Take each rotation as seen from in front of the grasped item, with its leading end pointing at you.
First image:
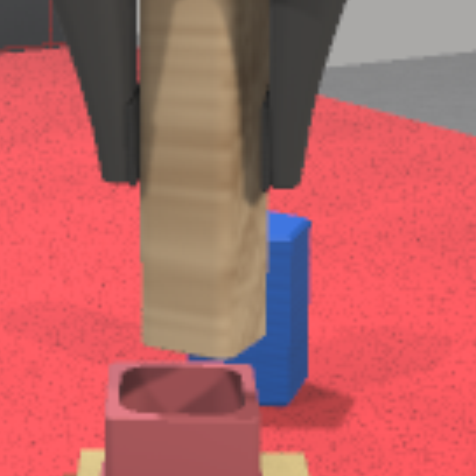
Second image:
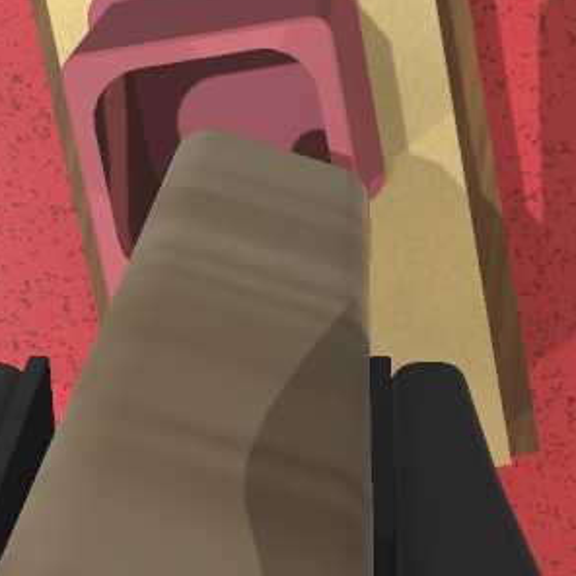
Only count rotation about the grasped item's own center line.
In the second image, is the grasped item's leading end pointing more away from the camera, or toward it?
away

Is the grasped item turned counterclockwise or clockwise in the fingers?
counterclockwise
